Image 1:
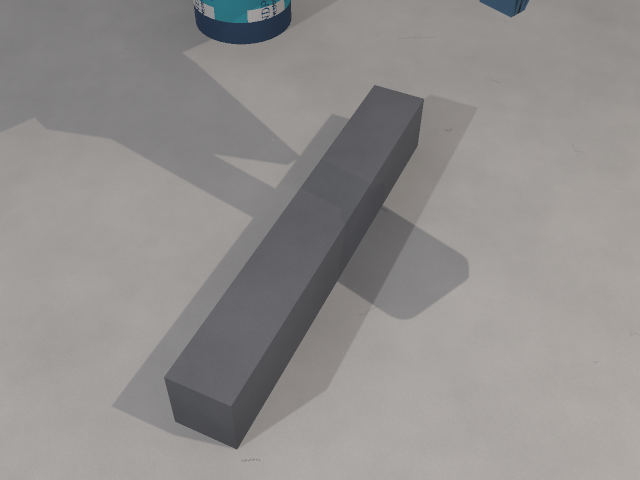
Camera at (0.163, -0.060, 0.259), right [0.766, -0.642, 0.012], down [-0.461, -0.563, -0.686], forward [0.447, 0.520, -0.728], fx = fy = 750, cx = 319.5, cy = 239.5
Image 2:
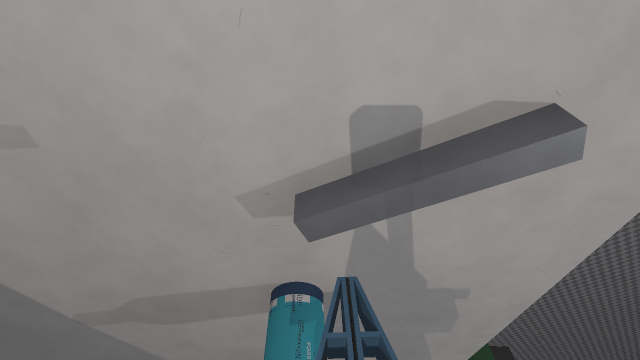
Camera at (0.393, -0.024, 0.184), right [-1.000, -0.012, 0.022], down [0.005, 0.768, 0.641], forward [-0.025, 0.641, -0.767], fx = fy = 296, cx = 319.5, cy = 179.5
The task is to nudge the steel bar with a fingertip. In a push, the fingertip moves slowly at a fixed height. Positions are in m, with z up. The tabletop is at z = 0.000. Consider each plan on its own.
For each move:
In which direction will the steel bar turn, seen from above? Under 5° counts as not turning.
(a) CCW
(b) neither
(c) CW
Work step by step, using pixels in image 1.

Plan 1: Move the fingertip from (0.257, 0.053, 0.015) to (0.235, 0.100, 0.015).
Center of mass: (316, 237)
Path: (309, 403) to (190, 353)
Looking along the push, its line passes 0.077 m left of the center of mass.
Pushing on the left turns it clockwise.
Answer: c

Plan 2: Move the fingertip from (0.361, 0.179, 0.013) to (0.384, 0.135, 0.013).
Center of mass: (316, 237)
Path: (309, 130) to (399, 155)
Looking along the push, its line passes 0.072 m left of the center of mass.
Pushing on the left turns it clockwise.
Answer: c

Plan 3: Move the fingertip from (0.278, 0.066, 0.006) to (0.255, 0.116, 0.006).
Center of mass: (316, 237)
Path: (328, 364) to (210, 316)
Looking along the push, its line passes 0.053 m left of the center of mass.
Pushing on the left turns it clockwise.
Answer: c

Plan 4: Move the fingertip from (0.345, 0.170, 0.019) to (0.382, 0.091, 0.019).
Center of mass: (316, 237)
Path: (296, 141) to (463, 193)
Looking along the push, its line passes 0.052 m left of the center of mass.
Pushing on the left turns it clockwise.
Answer: c

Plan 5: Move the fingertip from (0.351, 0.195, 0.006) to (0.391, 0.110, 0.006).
Center of mass: (316, 237)
Path: (276, 132) to (443, 184)
Looking along the push, its line passes 0.068 m left of the center of mass.
Pushing on the left turns it clockwise.
Answer: c
